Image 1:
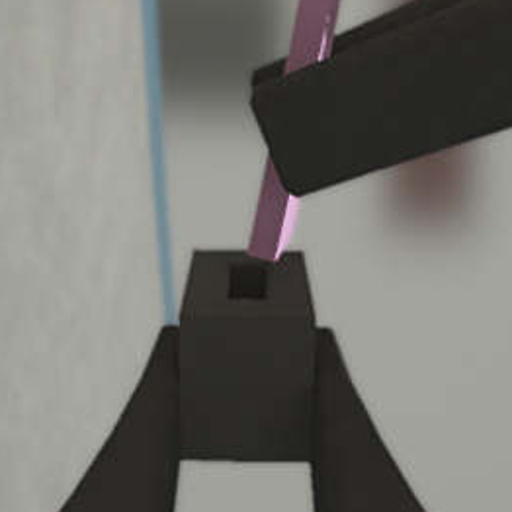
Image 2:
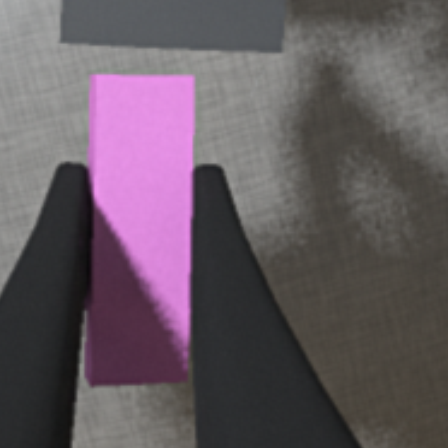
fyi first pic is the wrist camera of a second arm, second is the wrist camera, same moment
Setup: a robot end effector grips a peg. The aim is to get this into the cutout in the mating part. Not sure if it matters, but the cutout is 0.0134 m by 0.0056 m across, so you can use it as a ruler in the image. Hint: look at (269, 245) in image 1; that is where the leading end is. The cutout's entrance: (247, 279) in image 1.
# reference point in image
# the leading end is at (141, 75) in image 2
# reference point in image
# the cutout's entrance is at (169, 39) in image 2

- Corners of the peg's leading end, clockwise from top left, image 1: (265, 229), (290, 236), (274, 262), (246, 254)
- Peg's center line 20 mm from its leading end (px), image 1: (297, 116)
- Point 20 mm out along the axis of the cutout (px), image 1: (249, 146)
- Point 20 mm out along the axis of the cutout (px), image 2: (161, 192)
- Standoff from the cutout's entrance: 4 mm
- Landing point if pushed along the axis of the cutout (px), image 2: (143, 41)
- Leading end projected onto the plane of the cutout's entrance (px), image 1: (269, 271)

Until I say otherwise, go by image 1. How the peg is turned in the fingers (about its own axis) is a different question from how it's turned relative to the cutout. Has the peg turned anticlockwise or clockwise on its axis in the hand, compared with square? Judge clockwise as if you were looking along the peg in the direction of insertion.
Clockwise

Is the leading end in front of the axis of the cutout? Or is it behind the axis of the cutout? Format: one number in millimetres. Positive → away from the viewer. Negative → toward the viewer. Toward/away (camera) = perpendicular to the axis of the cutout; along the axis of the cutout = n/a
3

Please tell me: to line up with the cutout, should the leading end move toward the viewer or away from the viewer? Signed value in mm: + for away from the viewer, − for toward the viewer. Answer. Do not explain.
-3

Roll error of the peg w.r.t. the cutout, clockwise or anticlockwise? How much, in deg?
14° clockwise

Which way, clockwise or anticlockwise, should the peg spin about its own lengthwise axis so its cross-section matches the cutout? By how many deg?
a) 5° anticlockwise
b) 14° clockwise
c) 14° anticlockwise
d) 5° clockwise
c

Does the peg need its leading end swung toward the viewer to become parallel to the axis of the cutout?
Yes

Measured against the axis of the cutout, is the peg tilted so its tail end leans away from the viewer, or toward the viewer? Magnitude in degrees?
2° toward

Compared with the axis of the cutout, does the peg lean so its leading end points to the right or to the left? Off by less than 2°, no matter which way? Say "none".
Left

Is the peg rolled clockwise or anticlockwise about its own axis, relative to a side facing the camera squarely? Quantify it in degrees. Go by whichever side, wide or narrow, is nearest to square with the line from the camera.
8° clockwise
